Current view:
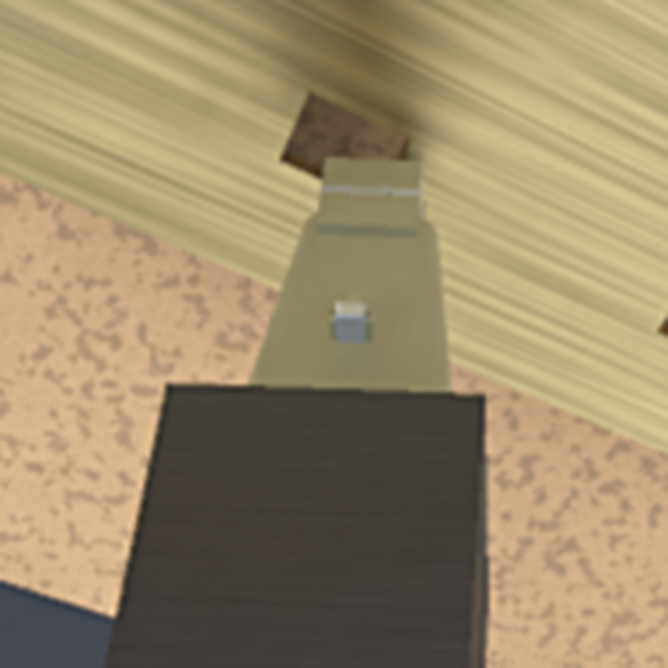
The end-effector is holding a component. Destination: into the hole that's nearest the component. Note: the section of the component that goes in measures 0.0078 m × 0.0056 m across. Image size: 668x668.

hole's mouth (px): (345, 150)
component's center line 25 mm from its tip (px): (352, 379)
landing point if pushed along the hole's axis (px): (376, 177)
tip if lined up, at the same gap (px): (344, 162)
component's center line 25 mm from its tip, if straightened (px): (375, 378)
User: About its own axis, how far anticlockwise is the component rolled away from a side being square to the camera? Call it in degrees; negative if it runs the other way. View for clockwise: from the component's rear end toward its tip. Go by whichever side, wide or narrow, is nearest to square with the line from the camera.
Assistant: 10
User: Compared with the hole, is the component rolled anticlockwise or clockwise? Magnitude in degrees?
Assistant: 27 degrees anticlockwise
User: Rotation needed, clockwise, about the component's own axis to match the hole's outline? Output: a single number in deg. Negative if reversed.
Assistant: 27
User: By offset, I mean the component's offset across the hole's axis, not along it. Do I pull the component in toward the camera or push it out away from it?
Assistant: Pull it in toward the camera, 2.2 mm.
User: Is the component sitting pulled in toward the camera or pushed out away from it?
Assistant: Pushed out away from the camera, 2.2 mm.
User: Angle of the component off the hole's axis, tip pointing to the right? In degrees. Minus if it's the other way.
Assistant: 4
